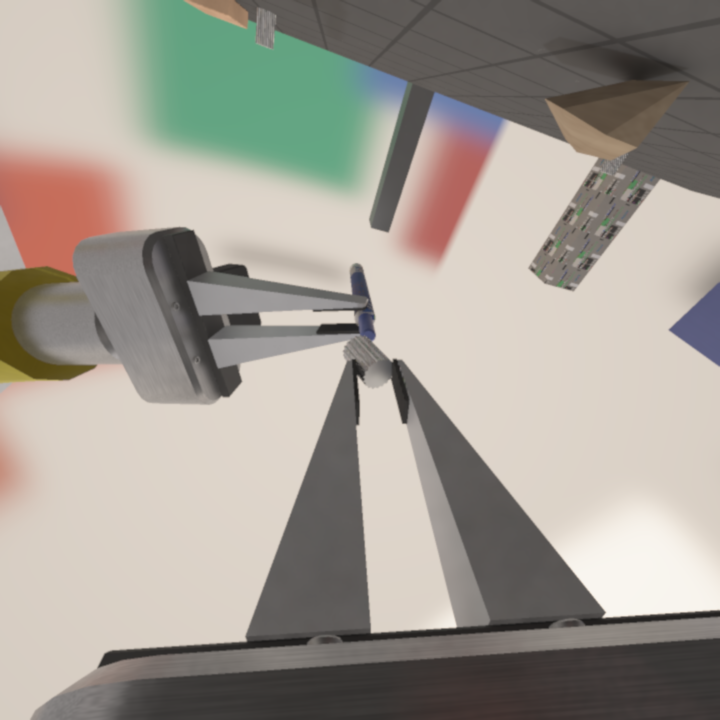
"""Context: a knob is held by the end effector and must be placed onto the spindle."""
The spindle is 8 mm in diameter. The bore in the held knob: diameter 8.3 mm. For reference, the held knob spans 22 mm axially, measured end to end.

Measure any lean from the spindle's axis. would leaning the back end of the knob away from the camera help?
no
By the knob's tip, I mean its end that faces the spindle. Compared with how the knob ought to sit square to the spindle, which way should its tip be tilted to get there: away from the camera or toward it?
Away from the camera
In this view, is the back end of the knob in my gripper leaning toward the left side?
No
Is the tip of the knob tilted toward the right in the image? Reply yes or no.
no
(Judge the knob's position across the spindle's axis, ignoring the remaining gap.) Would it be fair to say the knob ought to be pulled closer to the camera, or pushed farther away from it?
pulled
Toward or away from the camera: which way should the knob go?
Toward the camera
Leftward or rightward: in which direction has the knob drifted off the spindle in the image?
Leftward
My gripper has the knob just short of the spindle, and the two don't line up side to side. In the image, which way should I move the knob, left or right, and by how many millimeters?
Right, 6.4 mm
